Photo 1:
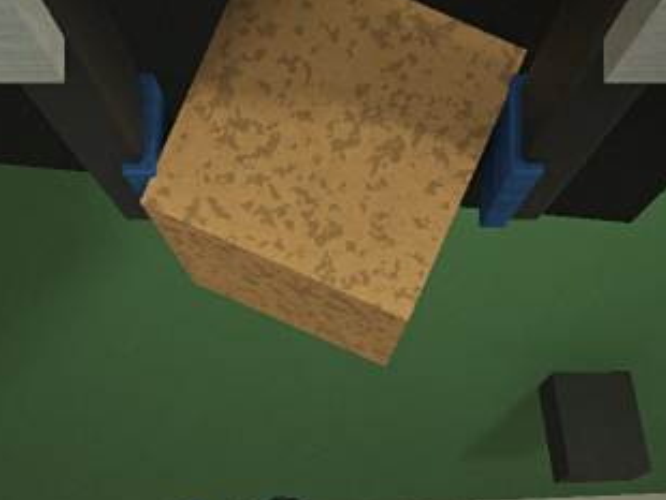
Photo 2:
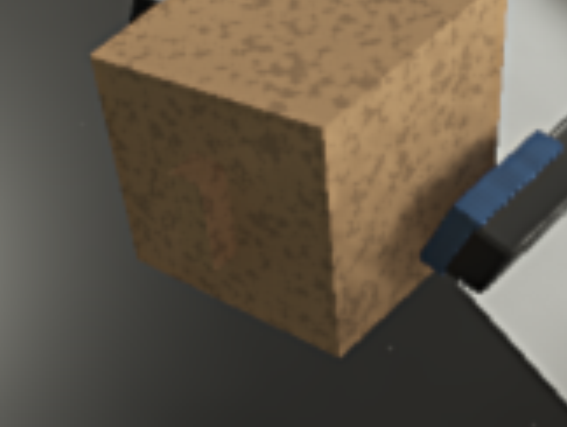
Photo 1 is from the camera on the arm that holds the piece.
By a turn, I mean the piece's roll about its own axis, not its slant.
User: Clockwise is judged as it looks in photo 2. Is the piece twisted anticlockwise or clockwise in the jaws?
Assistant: Anticlockwise
